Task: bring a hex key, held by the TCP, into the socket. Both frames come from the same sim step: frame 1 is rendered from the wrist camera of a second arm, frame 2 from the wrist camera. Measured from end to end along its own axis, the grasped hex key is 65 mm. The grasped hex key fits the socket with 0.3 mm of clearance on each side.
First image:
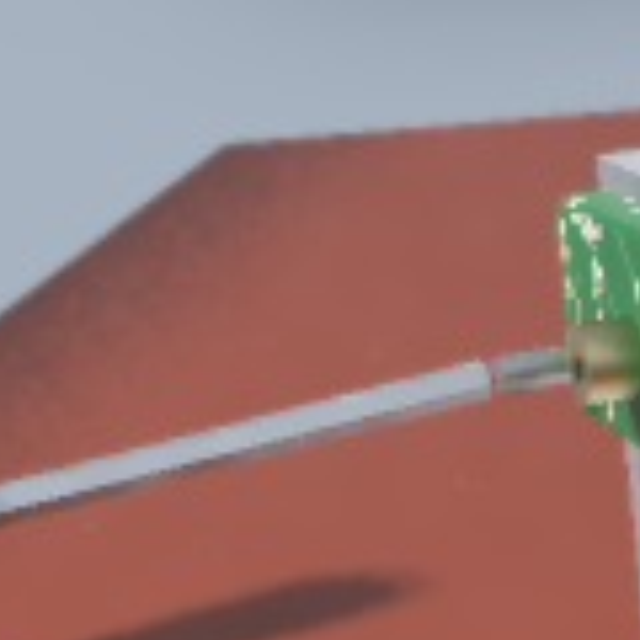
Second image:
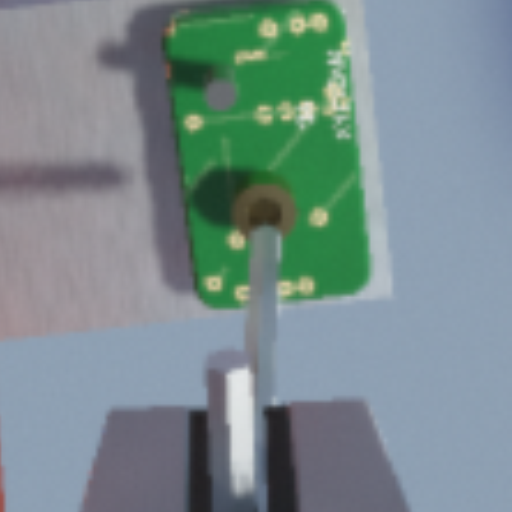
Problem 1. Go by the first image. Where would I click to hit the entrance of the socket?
(577, 363)
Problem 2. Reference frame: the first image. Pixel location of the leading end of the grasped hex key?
(486, 378)
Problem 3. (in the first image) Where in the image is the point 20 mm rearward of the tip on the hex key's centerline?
(247, 440)
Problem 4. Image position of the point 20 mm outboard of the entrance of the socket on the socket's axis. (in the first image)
(330, 404)
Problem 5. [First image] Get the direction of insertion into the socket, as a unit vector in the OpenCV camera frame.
[0.96, -0.17, 0.24]
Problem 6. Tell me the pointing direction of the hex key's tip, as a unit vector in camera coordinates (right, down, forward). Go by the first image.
[0.91, -0.25, 0.34]
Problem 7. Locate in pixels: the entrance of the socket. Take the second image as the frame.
(264, 214)
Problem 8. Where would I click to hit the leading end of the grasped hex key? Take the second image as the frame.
(266, 237)
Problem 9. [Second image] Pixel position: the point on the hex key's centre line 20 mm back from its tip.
(260, 337)
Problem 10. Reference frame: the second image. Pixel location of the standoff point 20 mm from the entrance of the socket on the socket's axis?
(269, 279)
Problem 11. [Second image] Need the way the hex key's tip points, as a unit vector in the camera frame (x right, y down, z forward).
[0.06, -0.38, 0.92]
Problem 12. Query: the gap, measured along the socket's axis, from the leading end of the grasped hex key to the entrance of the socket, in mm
8
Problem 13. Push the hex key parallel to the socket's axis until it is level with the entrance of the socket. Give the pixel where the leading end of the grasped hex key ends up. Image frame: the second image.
(265, 215)
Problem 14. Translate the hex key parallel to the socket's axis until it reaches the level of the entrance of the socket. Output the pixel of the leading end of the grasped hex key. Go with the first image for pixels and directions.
(578, 363)
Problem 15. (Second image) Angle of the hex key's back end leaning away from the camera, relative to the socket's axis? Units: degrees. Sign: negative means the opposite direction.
+8
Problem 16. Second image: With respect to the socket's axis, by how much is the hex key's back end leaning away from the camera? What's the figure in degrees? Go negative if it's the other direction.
+8
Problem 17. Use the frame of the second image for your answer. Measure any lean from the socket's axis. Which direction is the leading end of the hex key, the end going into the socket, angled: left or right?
right
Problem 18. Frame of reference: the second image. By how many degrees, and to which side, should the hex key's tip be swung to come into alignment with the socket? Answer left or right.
3 degrees, left
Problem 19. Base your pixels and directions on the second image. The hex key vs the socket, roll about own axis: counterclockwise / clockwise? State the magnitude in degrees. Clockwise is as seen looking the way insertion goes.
Can't tell exactly from this view: somewhere between 26° clockwise and 11° counterclockwise. I'd look again from closer, or from another side.
